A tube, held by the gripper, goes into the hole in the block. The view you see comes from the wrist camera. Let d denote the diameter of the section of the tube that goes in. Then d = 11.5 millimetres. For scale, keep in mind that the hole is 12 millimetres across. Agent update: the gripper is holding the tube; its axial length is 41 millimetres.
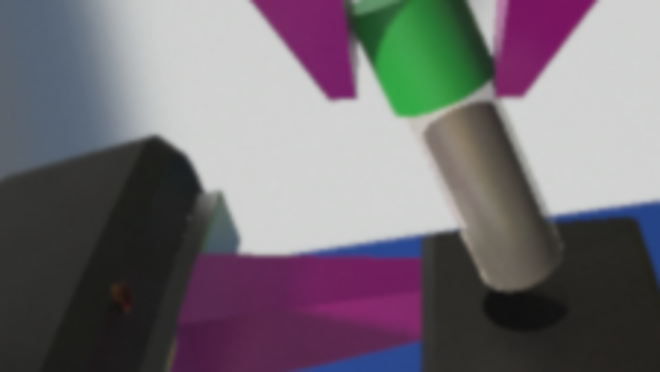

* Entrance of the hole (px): (526, 303)
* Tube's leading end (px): (525, 267)
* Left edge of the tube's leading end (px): (489, 279)
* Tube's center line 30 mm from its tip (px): (435, 68)
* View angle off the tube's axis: 61 deg
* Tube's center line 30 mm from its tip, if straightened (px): (513, 59)
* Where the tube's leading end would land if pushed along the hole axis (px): (527, 296)
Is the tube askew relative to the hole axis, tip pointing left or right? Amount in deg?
Right, 18 deg
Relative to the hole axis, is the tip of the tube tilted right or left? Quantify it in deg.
Right, 18 deg
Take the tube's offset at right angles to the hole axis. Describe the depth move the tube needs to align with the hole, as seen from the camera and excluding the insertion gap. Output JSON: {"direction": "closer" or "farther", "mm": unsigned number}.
{"direction": "closer", "mm": 1.6}
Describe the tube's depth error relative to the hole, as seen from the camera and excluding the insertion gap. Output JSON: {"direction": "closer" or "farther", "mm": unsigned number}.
{"direction": "farther", "mm": 1.6}
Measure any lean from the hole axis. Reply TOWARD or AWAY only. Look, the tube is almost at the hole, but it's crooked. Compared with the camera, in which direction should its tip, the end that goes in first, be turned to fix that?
AWAY
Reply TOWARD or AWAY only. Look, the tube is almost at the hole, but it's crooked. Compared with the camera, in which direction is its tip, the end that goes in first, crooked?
TOWARD
